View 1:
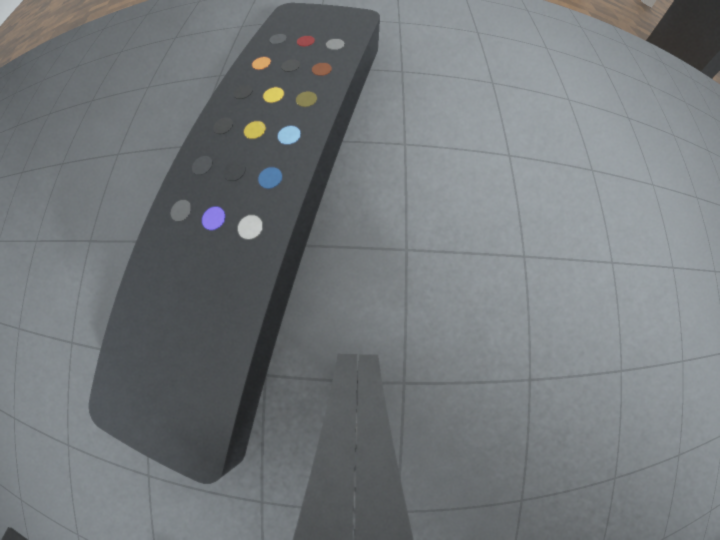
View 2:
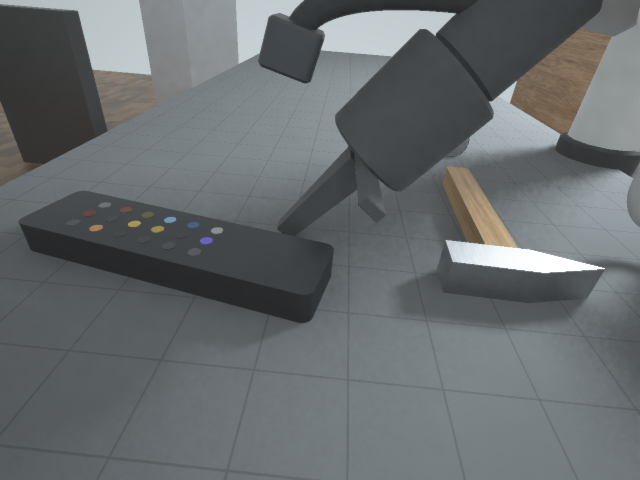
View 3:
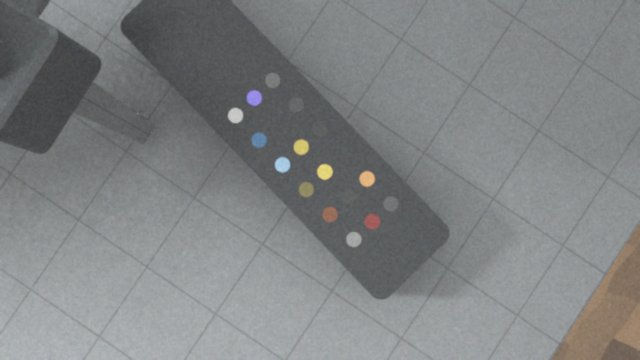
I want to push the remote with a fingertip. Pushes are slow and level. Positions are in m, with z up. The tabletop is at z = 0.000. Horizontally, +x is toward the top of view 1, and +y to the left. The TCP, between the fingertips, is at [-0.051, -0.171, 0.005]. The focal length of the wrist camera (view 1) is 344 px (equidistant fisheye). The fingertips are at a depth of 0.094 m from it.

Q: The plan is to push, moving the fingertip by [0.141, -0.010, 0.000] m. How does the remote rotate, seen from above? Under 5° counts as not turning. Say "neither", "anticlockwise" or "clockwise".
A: neither

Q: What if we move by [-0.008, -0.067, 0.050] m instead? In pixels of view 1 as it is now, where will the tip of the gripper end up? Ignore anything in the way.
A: [688, 380]

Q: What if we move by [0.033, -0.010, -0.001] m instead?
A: [390, 256]
